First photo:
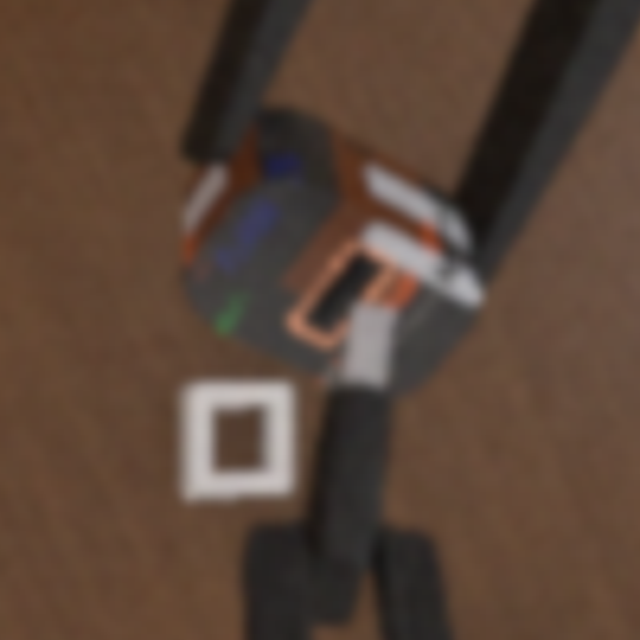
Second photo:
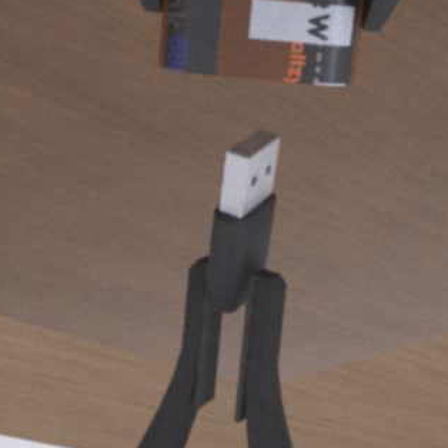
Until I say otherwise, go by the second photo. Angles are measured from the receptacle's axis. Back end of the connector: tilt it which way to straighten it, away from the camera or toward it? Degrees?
Toward the camera, 15°
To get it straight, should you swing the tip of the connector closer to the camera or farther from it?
farther
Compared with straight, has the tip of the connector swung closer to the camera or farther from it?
closer
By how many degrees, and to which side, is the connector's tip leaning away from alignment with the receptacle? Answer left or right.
2 degrees, right
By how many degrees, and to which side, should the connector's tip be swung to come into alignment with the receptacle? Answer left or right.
2 degrees, left
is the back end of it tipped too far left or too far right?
left
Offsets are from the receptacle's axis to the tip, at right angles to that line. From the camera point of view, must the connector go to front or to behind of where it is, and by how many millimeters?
To behind, 2 mm
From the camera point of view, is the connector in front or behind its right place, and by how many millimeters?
In front, 2 mm
